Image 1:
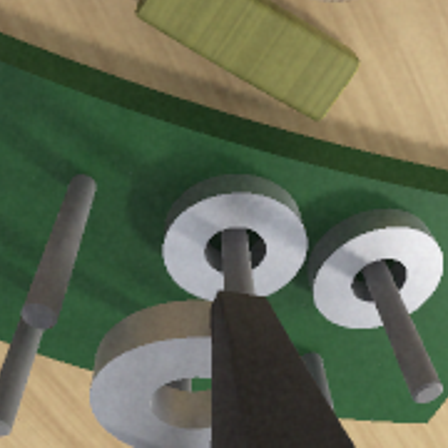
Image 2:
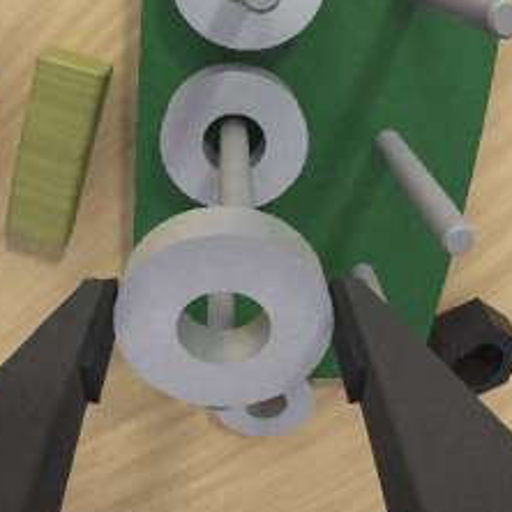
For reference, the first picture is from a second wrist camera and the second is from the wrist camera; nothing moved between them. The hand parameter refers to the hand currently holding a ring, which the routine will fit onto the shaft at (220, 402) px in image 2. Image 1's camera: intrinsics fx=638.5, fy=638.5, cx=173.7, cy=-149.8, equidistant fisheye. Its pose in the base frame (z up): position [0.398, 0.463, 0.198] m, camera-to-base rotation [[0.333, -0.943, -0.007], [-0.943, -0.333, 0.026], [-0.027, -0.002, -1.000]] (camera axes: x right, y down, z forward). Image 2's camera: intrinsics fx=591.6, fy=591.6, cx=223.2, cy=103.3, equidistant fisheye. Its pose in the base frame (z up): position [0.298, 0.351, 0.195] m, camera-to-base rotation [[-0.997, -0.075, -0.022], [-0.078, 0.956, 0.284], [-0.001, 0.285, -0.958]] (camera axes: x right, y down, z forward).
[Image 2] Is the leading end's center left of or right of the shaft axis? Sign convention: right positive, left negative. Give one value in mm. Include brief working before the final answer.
Leading end at [223, 295], shaft at [220, 402]
Gap along the axis ≈ 2.9 mm
Pushed straight on, it lands at [223, 288]
Its miss has a component of 2.9 px right
Scale that way ≈ 4.32 px/mm
Offset = 2.9 / 4.32 = 0.7 mm
Answer: 0.7
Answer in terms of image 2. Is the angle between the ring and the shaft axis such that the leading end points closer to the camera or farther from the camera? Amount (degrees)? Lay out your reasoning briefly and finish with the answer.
Leading end at [223, 295]
10 mm back along its center line: [223, 323]
If it were straight, that would be at [223, 324]
The difference has a component of 0.6 px closer to the camera
At about 3.9 px/mm, that's 0.6 / 3.9 = 0.2 mm
Its tail end leans asin(0.2 / 10) = 1° that way, so its leading end points farther from the camera
Answer: Farther, 1°
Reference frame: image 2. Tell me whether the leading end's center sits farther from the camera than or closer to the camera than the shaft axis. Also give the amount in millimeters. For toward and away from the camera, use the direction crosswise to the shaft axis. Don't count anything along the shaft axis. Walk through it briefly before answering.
Image 2: leading end at [223, 295], shaft at [220, 402]
Image 1: leading end at [194, 366], shaft at [38, 319]
Let g be the gap along the axis, d the offset away from image 2's camera, and s the offset to the right in image 2
s ≈ 0.7 mm
In image 2 it looks -22.9 mm out along the axis: 0.71 g + 0.7 d = -22.9
In image 1 it looks 35.7 mm across the axis (right is positive): -1.0 d + 0.04 s = 35.7
Solving: g = 2.9 mm, d = -35.7 mm
Answer: Closer, 35.7 mm
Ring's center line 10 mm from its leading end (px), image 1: [194, 397]
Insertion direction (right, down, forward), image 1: [0.03, 0.00, 1.00]
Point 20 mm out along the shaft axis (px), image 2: [219, 462]
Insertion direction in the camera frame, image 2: [0.00, -0.29, 0.96]
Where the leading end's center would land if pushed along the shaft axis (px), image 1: [194, 357]
